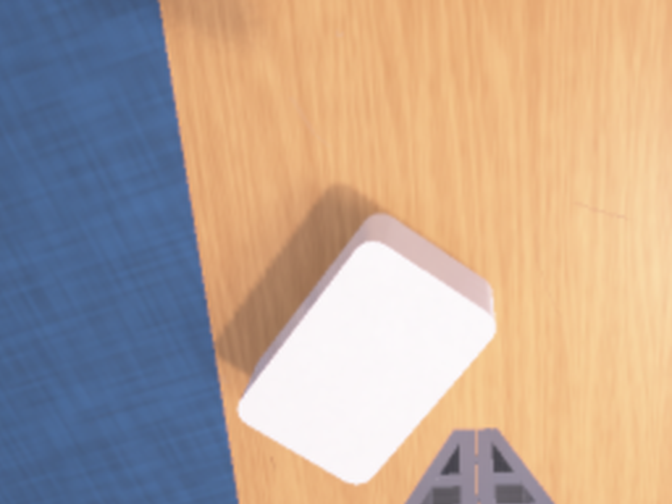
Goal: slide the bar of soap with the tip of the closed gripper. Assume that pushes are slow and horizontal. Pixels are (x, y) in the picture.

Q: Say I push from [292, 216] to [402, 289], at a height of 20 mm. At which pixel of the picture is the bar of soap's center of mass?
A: [368, 350]

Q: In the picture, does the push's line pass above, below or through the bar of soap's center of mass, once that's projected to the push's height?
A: Above it

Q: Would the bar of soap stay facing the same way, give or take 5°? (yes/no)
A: no
